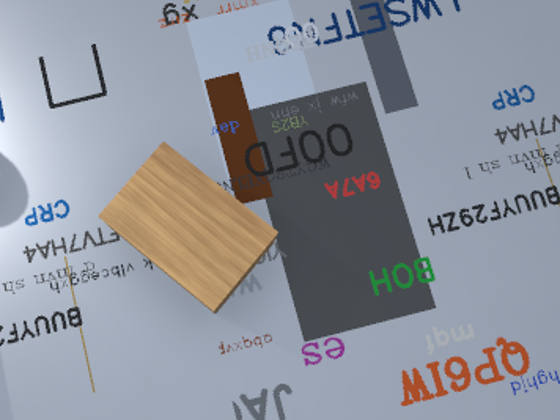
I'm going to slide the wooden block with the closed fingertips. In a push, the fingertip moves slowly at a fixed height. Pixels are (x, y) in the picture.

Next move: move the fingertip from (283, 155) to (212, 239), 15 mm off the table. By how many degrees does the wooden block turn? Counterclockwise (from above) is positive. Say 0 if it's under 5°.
-41
